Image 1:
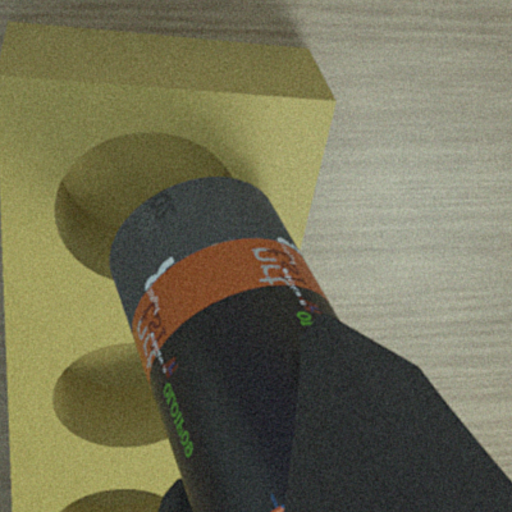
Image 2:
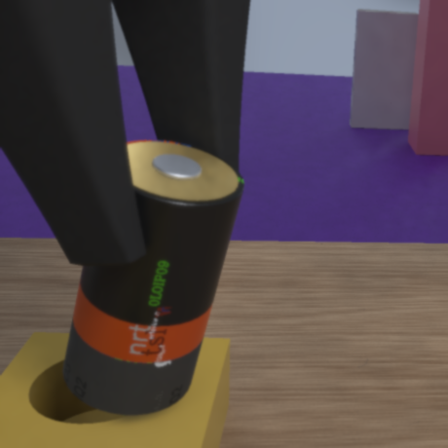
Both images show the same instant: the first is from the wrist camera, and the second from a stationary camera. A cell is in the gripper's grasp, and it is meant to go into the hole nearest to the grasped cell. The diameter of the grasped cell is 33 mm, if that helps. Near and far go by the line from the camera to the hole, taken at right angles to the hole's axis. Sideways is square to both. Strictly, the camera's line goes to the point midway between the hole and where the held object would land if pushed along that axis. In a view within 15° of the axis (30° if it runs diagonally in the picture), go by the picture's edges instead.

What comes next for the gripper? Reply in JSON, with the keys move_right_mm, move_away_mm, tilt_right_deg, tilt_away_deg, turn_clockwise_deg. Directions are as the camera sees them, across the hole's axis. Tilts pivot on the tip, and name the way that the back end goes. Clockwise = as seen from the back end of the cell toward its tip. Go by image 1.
{"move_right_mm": -7.9, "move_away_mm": -4.4, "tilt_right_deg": -12, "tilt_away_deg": -8, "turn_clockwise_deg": 0}
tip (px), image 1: (194, 245)
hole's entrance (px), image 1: (148, 213)
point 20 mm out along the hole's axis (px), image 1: (154, 280)
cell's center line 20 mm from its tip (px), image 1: (230, 322)
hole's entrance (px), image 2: (99, 383)
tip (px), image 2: (129, 371)
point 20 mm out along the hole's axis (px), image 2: (97, 317)
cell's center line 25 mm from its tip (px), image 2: (147, 294)
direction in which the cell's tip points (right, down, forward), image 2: [-0.30, 0.89, 0.34]
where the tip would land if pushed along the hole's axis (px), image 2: (129, 390)
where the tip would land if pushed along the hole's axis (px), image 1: (191, 227)
